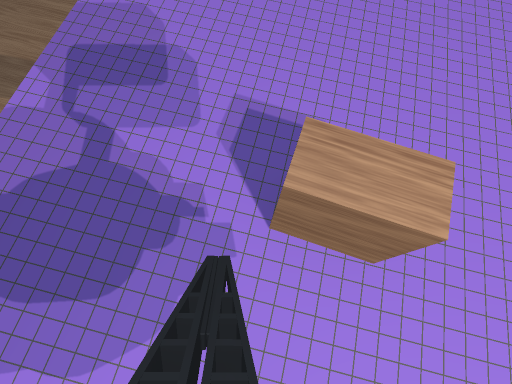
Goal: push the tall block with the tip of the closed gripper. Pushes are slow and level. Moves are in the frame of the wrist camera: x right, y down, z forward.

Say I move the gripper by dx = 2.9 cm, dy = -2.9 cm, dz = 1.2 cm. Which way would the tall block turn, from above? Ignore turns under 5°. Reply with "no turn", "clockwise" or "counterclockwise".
clockwise

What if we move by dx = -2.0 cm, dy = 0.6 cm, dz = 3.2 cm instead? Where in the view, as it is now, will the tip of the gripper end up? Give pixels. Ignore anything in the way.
(187, 259)

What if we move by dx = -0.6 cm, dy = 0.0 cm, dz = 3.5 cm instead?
(215, 245)
